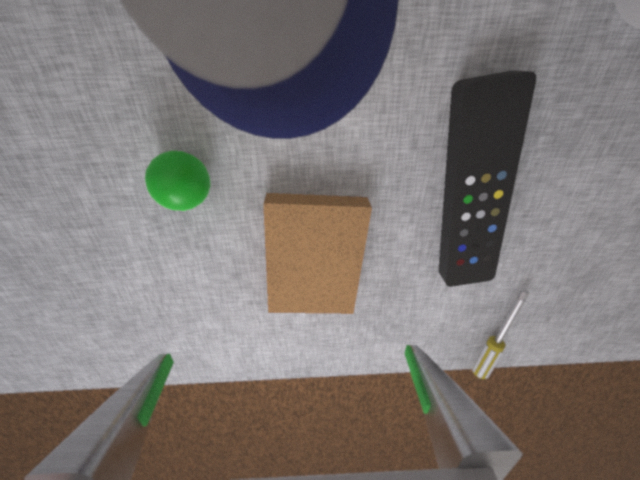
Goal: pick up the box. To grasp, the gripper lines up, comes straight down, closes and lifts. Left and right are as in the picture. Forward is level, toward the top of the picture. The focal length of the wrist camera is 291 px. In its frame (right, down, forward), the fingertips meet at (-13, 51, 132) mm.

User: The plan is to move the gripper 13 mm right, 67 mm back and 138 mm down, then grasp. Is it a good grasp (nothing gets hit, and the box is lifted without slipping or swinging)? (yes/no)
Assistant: yes

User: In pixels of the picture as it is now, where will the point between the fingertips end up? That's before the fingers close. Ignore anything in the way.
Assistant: (313, 274)

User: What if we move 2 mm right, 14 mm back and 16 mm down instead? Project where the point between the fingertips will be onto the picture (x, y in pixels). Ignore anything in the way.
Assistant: (297, 344)

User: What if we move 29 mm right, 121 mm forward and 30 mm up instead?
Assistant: (435, 0)
